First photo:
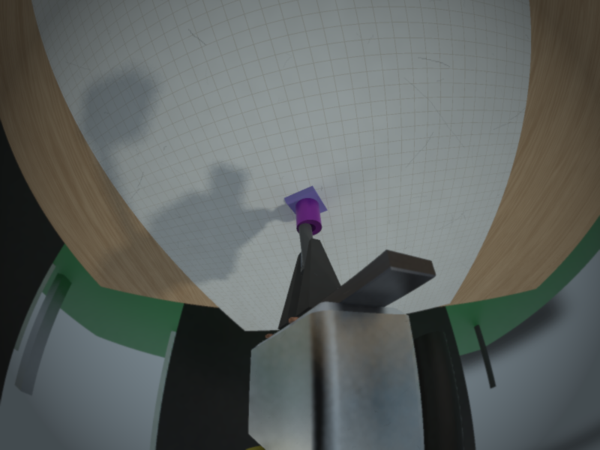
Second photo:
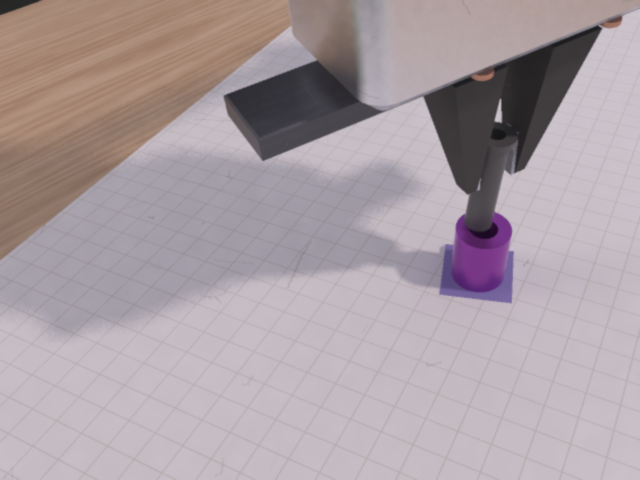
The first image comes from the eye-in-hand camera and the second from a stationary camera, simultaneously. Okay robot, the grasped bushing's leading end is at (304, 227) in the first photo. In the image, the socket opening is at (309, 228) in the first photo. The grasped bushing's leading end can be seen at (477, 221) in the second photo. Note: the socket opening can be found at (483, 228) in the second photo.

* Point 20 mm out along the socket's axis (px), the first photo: (311, 254)
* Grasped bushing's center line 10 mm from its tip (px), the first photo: (306, 240)
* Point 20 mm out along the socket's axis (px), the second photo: (491, 176)
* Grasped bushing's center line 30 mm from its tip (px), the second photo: (495, 140)
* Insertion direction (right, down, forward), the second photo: [0.07, 0.69, 0.72]
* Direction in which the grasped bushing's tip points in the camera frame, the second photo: [0.01, 0.69, 0.72]
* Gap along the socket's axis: 0.4 mm
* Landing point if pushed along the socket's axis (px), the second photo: (477, 222)
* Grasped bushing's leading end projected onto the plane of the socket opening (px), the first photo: (304, 227)
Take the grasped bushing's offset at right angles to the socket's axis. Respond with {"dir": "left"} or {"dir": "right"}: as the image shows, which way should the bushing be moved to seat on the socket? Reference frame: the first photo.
{"dir": "right"}
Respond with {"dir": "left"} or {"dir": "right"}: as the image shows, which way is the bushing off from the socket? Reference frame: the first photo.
{"dir": "left"}
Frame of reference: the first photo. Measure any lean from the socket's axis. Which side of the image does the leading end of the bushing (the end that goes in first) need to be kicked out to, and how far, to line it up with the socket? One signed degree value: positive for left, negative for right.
-3°
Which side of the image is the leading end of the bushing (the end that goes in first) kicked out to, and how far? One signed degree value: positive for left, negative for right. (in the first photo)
3°
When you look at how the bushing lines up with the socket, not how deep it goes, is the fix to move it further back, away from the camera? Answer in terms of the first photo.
Yes
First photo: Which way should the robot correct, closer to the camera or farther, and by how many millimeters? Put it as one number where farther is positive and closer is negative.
+1.4 mm
